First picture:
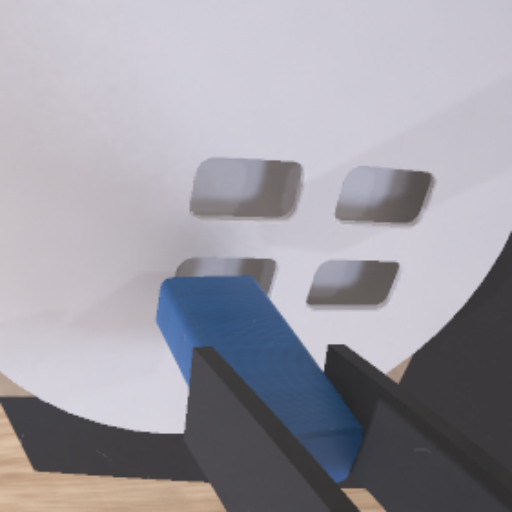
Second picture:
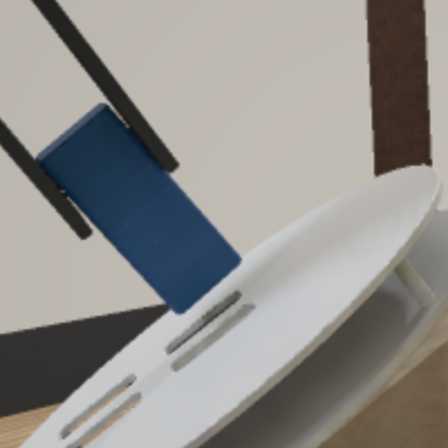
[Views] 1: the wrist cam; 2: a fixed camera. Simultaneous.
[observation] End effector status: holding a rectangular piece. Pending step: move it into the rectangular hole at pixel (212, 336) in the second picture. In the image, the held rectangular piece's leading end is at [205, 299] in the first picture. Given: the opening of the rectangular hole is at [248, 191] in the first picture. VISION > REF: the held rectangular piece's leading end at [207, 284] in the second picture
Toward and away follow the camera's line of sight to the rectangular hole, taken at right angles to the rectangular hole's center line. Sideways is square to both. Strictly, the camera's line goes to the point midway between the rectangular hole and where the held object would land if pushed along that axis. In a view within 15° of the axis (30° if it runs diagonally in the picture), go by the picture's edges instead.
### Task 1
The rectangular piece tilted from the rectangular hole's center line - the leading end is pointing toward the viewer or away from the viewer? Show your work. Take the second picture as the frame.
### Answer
If it were straight, the rectangular piece would be seen about 81° from end-on
It's seen about 73° from end-on
Its rear end leans 81 - 73 = 8° toward the viewer, so its leading end points away from the viewer
Answer: Away

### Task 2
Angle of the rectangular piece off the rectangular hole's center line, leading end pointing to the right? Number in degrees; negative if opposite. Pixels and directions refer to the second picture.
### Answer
3

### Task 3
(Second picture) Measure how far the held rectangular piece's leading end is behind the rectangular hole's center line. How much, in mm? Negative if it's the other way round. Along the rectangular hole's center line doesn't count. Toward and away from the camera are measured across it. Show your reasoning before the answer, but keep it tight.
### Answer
The second picture: leading end at [207, 284], rectangular hole at [212, 336]
The first picture: leading end at [205, 299], rectangular hole at [248, 191]
Let g be the gap along the axis, d the offset away from the second picture's camera, and s the offset to the right in the second picture
s ≈ 9.6 mm
In the second picture it looks 15.2 mm out along the axis: 0.98 g + 0.19 d = 15.2
In the first picture it looks -27.1 mm across the axis (right is positive): -0.63 d - 0.78 s = -27.1
Solving: g = 9.5 mm, d = 31.1 mm
Answer: 31.1
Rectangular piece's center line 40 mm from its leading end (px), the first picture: [255, 382]
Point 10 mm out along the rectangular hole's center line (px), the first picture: [260, 210]
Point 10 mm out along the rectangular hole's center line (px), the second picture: [193, 313]
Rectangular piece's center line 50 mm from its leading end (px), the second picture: [111, 177]
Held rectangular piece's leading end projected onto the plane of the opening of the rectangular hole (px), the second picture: [224, 305]
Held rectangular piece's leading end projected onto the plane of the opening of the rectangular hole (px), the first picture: [197, 279]

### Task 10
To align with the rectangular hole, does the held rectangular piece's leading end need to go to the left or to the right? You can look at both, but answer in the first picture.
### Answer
Right

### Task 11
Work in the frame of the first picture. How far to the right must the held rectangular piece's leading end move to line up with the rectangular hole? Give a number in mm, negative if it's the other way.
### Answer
25.2
